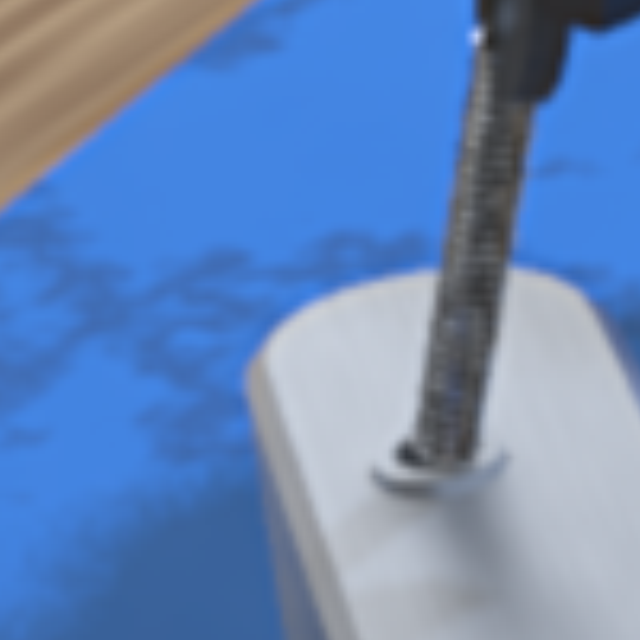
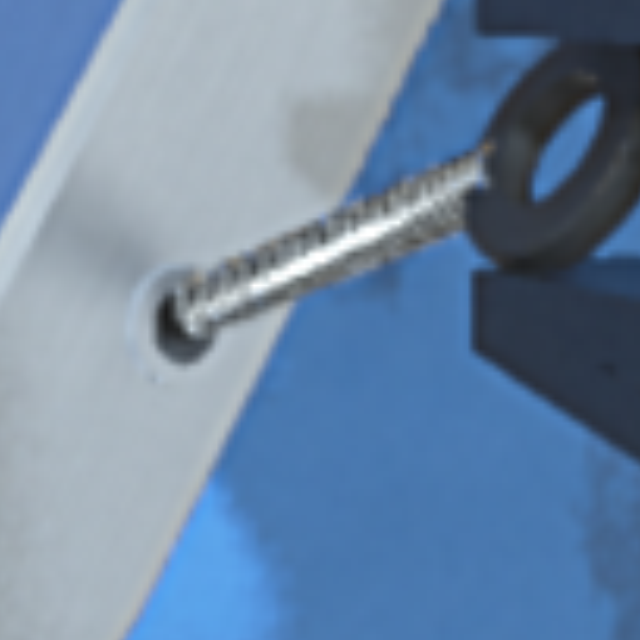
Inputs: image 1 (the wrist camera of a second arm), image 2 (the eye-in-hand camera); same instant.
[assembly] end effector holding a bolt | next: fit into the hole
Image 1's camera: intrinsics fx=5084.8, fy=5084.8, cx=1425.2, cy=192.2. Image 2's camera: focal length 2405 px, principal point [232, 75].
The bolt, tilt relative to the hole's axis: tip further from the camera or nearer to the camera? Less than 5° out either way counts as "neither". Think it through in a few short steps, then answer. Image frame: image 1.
If it were straight, the bolt would be seen about 62° from end-on
It's seen about 47° from end-on
Its rear end leans 62 - 47 = 15° nearer to the camera, so its tip points further from the camera
Answer: Further
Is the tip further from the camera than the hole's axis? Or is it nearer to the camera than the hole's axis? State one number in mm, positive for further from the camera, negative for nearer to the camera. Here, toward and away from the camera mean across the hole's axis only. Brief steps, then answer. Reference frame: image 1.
Image 1: tip at [445, 446], hole at [437, 448]
Image 2: tip at [199, 305], hole at [185, 325]
Let g be the gap along the axis, d the offset away from image 1's camera, and s the offset to the right in image 1
s ≈ 0.4 mm
In image 1 it looks 0.1 mm out along the axis: 0.88 g + 0.47 d = 0.1
In image 2 it looks -1.4 mm across the axis (down is positive): 0.91 d - 0.41 s = -1.4
Solving: g = 0.8 mm, d = -1.4 mm
Answer: -1.4
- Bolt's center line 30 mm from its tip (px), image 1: [512, 41]
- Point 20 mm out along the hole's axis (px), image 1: [393, 135]
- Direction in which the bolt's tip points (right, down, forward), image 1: [-0.24, 0.76, 0.61]
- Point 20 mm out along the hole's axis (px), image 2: [390, 369]
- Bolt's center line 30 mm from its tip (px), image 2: [508, 173]
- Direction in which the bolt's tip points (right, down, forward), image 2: [-0.56, 0.31, 0.77]
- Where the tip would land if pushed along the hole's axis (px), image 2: [192, 304]
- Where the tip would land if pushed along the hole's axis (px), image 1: [446, 458]
